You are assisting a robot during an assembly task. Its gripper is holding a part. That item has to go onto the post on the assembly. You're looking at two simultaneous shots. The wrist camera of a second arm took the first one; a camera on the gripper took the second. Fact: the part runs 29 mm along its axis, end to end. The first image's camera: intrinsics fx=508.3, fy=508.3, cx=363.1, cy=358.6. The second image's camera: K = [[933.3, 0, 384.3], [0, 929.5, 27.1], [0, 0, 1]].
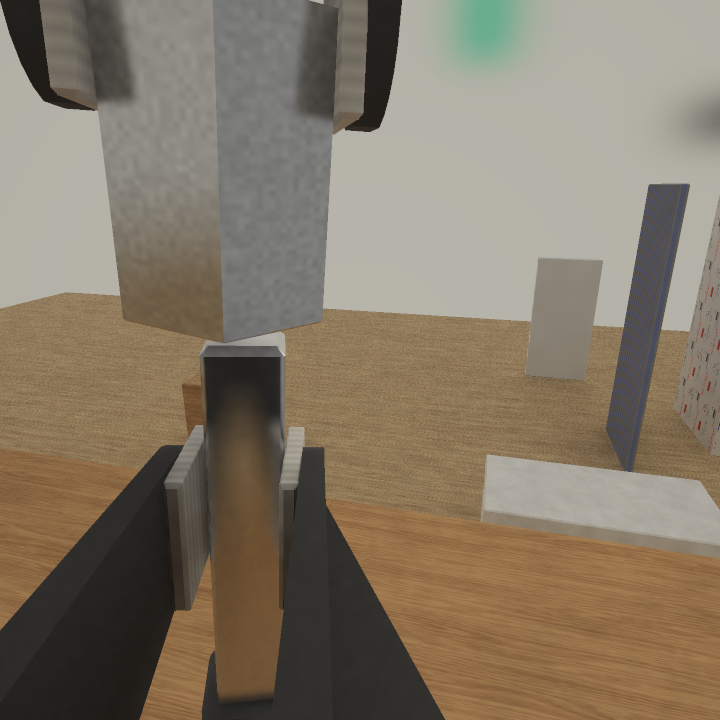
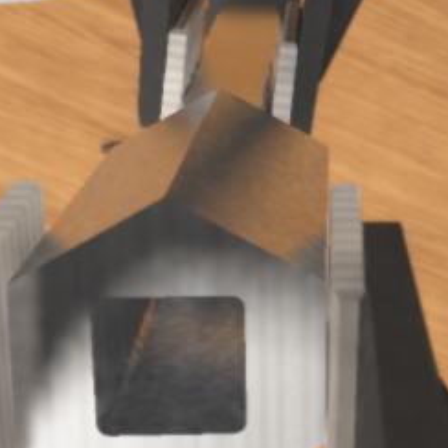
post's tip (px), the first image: (245, 336)
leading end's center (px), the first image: (229, 304)
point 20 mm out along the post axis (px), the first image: (241, 156)
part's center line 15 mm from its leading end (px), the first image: (225, 166)
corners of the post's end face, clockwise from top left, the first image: (214, 326), (278, 327), (278, 346), (206, 346)
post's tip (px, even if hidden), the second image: (209, 187)
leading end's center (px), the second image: (222, 204)
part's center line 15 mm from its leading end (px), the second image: (200, 272)
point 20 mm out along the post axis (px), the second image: (179, 300)
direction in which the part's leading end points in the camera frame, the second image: [-0.05, -0.18, 0.98]
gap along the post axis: 4 mm
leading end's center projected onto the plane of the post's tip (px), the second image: (227, 186)
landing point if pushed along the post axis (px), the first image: (230, 336)

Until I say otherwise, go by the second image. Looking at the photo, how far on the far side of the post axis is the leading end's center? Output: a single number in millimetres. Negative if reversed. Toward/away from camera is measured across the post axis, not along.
-1

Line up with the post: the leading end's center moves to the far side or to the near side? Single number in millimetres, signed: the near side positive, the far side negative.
-1

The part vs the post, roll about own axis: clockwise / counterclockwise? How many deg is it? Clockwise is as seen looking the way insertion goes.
counterclockwise, 3 degrees

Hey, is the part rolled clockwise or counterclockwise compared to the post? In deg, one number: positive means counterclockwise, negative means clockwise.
3

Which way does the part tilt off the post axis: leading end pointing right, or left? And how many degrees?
right, 2 degrees

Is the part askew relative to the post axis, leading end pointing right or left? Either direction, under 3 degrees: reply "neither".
neither

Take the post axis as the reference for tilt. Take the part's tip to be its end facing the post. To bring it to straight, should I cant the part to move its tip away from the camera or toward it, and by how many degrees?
Tip toward the camera, 6°

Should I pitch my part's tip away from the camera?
No.
